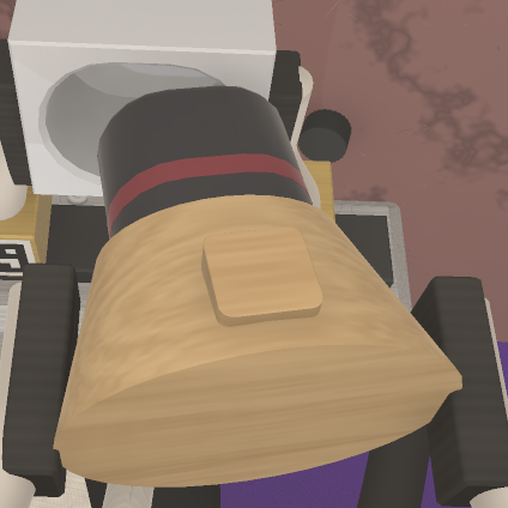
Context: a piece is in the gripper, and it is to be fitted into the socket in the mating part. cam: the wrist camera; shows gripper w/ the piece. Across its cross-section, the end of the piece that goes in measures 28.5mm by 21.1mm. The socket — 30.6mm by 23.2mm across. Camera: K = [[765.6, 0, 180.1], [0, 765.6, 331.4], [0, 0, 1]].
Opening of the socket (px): [142, 131]
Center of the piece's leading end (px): [190, 141]
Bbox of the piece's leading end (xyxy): [101, 85, 276, 191]
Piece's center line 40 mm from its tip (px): [246, 364]
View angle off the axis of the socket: 41.4 deg
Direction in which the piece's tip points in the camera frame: [-0.17, -0.82, 0.55]
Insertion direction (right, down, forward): [0.01, -0.83, 0.56]
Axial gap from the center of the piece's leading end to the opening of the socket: 4 mm
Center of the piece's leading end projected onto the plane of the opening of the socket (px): [190, 122]
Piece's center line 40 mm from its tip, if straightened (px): [189, 367]

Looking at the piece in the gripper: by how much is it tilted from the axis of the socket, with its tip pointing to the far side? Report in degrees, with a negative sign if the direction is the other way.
0.0

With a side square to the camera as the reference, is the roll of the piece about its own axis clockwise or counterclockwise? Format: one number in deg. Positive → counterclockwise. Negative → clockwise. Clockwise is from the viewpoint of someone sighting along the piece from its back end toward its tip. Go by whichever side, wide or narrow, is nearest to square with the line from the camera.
-13.7

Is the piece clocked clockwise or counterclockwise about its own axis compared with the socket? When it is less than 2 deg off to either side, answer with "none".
none

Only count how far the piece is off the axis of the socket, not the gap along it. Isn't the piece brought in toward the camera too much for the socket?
Yes

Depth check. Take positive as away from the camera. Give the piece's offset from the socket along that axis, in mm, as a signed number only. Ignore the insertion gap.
-2

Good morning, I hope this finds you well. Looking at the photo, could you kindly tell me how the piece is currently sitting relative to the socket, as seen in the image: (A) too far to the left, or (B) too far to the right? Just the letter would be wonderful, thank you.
B

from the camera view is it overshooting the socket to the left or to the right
to the right
